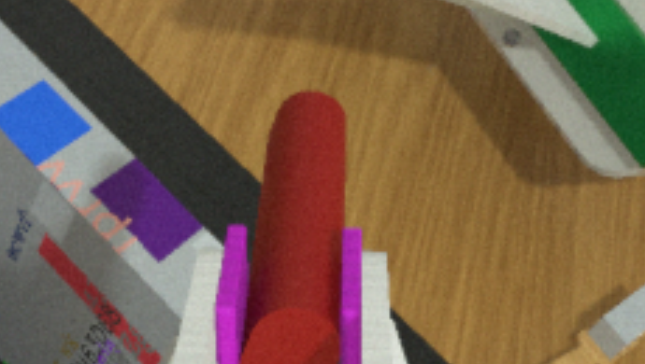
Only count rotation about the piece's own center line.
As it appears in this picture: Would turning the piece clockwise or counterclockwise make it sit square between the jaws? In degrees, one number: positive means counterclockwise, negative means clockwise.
+20

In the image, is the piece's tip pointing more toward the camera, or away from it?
Away
